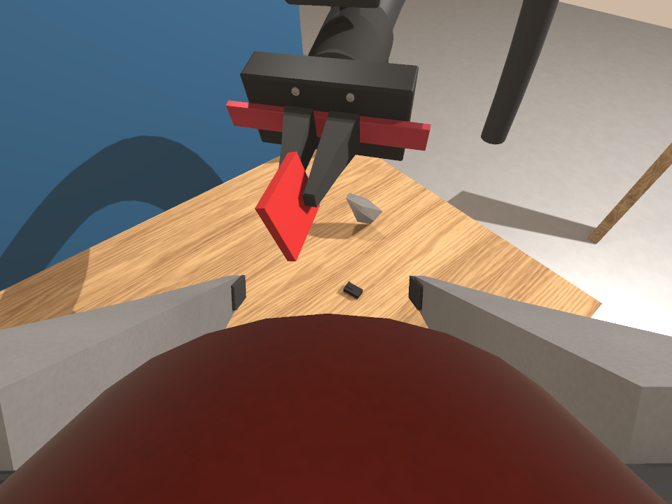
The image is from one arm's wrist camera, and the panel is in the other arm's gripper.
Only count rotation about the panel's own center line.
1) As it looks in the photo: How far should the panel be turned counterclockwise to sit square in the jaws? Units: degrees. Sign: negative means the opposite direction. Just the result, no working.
-17
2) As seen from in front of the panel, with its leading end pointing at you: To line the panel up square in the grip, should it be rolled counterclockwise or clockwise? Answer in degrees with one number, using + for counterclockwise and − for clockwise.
-17
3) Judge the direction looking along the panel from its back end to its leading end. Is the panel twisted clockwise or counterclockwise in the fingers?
clockwise
